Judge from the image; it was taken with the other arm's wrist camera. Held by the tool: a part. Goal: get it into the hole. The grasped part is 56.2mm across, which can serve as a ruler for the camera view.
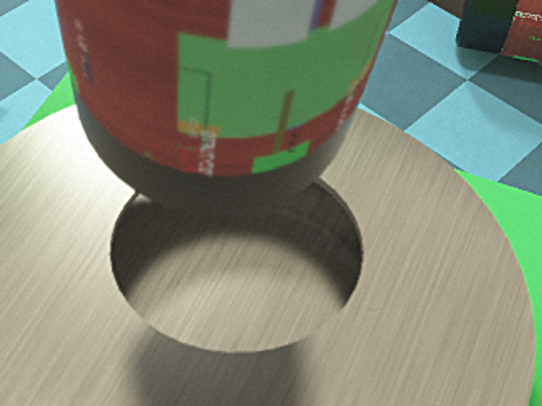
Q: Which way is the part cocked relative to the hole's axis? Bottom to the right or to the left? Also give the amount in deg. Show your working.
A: Bottom at (214, 92)
20 mm back along its center line: (220, 26)
If it were straight, that would be at (213, 3)
The difference has a component of 6.6 px to the right
At about 5.56 px/mm, that's 6.6 / 5.56 = 1.2 mm
Its upper end leans asin(1.2 / 20) = 3° that way, so its bottom points to the left
Final answer: left, 3 degrees
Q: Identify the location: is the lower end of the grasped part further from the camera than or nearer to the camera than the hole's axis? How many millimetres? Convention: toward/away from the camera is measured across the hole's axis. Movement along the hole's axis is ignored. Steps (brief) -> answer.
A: Bottom at (214, 92), hole at (236, 244)
Gap along the axis ≈ 49.7 mm
Pushed straight in, it lands at (215, 249)
Its miss has a component of 4.7 px nearer to the camera
Scale that way ≈ 3.08 px/mm
Offset = 4.7 / 3.08 = 1.5 mm
Final answer: nearer, 1.5 mm
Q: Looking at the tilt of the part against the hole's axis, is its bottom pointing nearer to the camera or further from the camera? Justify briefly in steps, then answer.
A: If it were straight, the part would be seen about 49° from end-on
It's seen about 34° from end-on
Its upper end leans 49 - 34 = 15° nearer to the camera, so its bottom points further from the camera
Final answer: further
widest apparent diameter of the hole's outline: 253 px
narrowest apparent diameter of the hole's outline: 199 px
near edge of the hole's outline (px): (236, 352)
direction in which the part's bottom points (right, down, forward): [-0.06, 0.24, 0.97]
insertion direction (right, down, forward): [-0.01, 0.49, 0.87]
